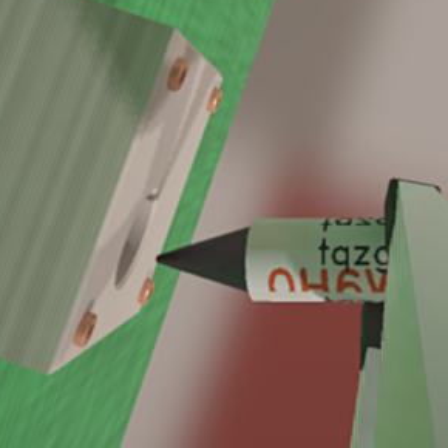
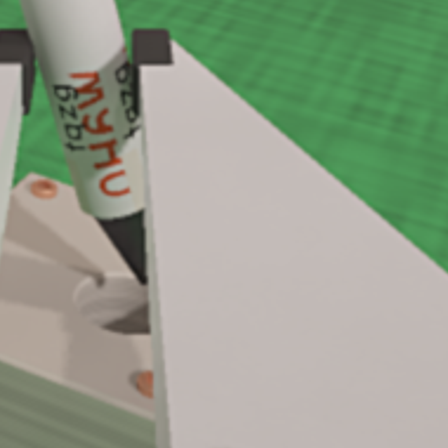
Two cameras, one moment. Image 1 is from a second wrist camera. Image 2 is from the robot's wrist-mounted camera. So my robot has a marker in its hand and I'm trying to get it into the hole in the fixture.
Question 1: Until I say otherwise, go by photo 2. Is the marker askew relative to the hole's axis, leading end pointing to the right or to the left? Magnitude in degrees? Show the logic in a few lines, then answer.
Leading end at (144, 283)
30 mm back along its center line: (96, 109)
If it were straight, that would be at (174, 106)
The difference has a component of 76.4 px to the left
At about 7.09 px/mm, that's 76.4 / 7.09 = 10.8 mm
Its rear end leans asin(10.8 / 30) = 21° that way, so its leading end points to the right
Answer: 21 degrees right
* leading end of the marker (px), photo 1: (156, 258)
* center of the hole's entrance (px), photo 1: (137, 238)
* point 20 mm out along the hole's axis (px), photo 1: (257, 281)
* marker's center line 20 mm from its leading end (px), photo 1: (282, 259)
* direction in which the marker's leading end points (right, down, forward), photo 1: [-0.99, 0.03, 0.15]
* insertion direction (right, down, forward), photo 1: [-0.95, -0.32, 0.05]
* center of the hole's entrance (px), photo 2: (127, 302)
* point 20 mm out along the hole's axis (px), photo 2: (145, 188)
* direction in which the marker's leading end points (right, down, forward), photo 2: [0.23, 0.88, 0.42]
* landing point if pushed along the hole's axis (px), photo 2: (140, 304)
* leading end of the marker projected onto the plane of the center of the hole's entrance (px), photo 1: (133, 250)
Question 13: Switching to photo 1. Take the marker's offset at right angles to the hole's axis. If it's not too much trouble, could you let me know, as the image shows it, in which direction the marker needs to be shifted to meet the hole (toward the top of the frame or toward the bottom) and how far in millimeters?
Toward the top of the frame, 1.9 mm
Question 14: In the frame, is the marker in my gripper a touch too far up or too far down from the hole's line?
down
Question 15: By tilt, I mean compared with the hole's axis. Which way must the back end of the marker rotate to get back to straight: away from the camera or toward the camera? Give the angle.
Away from the camera, 12°
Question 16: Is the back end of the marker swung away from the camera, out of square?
No
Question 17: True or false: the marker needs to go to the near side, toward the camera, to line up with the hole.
True
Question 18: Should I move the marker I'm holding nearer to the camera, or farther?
I should move it nearer.
